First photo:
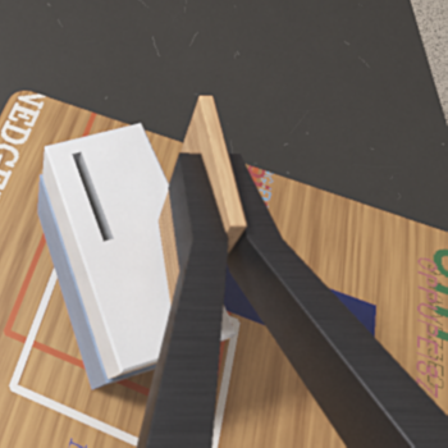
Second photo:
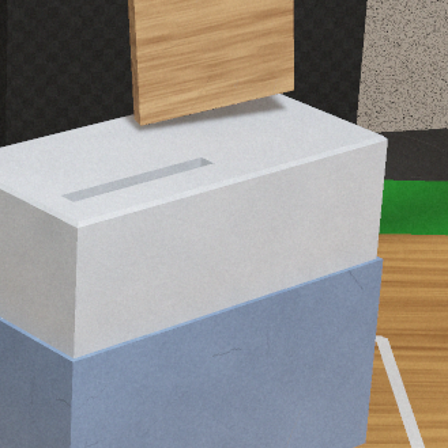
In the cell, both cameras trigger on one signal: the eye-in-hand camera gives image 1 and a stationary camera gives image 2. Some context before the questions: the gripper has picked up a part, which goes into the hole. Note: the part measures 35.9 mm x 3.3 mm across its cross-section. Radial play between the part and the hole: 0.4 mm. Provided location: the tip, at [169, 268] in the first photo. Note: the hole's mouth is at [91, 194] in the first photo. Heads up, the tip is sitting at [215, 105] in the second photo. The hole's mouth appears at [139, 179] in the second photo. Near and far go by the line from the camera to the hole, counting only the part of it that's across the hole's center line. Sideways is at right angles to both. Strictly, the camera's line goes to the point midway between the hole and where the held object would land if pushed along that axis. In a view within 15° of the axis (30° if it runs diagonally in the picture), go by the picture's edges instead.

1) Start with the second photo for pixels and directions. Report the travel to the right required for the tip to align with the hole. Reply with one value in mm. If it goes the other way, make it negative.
-14.8
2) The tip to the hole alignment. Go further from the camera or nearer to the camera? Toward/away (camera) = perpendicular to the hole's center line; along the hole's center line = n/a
nearer
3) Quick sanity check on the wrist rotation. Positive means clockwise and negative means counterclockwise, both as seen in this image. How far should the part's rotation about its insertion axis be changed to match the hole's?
-16.6°
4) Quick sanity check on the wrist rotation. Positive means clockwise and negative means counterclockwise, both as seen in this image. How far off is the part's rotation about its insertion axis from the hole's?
16.6°
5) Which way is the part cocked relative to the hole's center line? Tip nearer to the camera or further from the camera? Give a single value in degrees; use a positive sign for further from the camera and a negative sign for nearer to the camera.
6.3
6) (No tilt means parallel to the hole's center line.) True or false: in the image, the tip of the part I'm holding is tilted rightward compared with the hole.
True
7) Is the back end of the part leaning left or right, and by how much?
Left, 4.7°
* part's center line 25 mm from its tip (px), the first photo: [184, 236]
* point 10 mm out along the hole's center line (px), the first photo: [95, 183]
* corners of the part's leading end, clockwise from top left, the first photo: [157, 220], [166, 220], [183, 322], [172, 322]
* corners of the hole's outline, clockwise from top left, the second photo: [60, 195], [201, 157], [214, 163], [73, 202]
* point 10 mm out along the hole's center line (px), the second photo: [141, 131]
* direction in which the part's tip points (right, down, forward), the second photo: [0.03, 0.84, 0.54]
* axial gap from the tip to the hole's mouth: 4.0 mm
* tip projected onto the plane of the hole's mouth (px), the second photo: [214, 123]
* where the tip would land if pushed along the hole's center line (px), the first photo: [166, 271]
